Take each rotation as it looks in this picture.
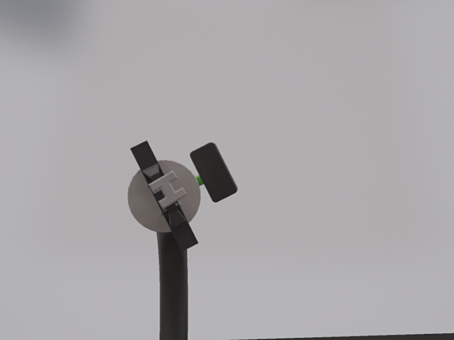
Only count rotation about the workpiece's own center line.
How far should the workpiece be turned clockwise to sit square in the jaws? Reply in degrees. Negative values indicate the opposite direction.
3.7
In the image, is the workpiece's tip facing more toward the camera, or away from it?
toward
